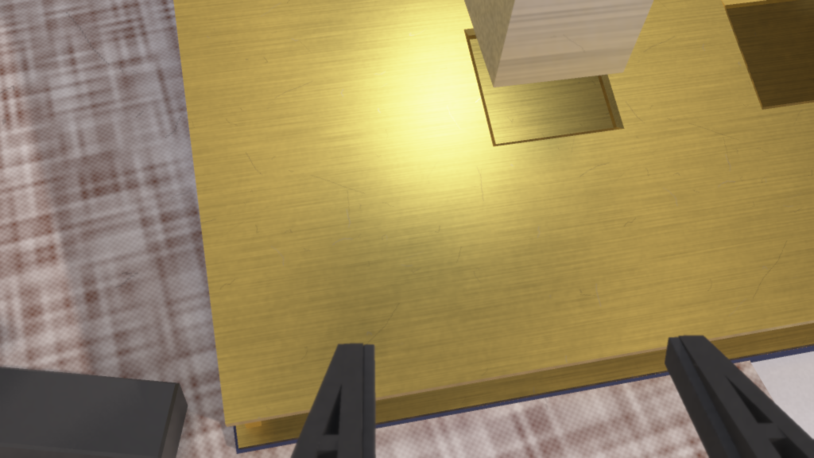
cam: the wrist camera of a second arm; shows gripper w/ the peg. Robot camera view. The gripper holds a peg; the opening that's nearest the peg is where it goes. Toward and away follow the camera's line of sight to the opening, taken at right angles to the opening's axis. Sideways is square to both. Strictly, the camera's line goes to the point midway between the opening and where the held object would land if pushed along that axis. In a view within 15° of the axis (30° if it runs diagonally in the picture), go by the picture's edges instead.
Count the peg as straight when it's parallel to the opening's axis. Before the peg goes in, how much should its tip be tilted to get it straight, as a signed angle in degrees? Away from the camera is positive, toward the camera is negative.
+9°

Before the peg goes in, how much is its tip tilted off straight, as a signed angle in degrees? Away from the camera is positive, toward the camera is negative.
-9°

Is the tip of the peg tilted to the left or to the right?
The tip is tilted to the right.

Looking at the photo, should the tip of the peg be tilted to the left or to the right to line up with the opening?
To the left.

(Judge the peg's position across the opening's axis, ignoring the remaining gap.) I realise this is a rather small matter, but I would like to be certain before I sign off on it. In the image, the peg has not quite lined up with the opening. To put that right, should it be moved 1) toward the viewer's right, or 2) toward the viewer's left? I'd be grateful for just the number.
1

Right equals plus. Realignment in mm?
4.1 mm
